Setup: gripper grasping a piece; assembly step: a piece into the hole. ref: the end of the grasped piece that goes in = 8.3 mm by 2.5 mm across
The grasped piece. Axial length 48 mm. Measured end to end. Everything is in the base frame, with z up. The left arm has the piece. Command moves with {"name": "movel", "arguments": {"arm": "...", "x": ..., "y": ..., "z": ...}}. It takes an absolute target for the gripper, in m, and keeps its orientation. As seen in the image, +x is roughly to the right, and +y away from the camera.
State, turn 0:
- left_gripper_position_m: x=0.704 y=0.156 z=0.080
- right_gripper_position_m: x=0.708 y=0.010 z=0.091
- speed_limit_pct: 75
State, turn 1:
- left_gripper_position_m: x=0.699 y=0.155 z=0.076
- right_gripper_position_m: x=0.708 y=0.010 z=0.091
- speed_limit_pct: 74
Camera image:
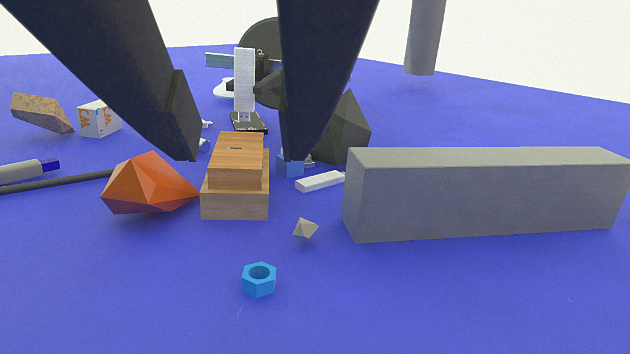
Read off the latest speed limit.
74%
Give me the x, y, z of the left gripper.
x=0.699 y=0.155 z=0.076
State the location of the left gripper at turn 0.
x=0.704 y=0.156 z=0.080
